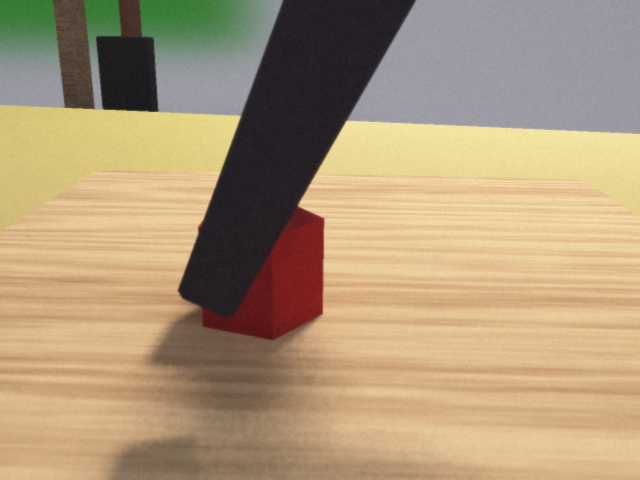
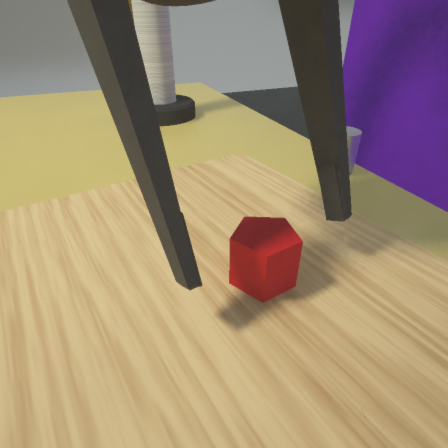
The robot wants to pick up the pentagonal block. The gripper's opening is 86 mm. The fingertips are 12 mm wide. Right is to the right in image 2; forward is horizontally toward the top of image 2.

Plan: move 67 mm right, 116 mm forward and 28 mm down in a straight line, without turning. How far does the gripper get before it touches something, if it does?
About 30 mm
